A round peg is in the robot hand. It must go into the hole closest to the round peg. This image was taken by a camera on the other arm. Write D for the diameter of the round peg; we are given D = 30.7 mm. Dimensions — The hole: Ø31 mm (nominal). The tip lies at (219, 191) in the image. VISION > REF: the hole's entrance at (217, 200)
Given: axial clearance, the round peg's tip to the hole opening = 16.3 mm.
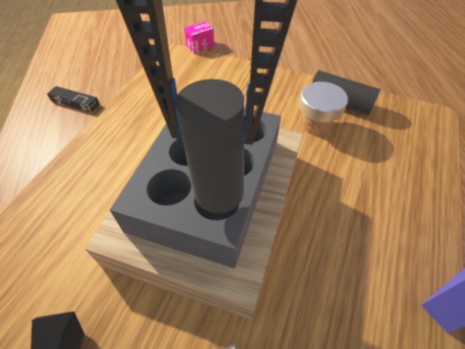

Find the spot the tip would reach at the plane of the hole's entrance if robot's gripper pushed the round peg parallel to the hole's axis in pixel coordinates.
(220, 205)

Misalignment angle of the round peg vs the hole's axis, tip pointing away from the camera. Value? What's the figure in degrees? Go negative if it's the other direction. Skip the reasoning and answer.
-0.6

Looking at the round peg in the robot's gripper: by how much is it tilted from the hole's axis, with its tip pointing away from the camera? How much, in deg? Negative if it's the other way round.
-0.6

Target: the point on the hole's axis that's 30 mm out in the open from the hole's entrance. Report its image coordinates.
(214, 172)

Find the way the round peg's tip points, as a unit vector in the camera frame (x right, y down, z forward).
[0.03, 0.61, 0.79]

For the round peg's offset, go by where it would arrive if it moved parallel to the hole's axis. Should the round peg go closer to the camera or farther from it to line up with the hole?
Farther

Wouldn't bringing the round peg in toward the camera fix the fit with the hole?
No

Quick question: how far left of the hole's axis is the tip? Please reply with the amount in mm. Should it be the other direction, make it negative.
-1.8

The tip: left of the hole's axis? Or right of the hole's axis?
Right

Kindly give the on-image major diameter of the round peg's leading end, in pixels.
49

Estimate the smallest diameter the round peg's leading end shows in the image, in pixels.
40

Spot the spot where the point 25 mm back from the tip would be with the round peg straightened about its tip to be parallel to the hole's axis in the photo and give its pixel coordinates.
(217, 166)

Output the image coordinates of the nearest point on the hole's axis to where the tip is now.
(215, 186)
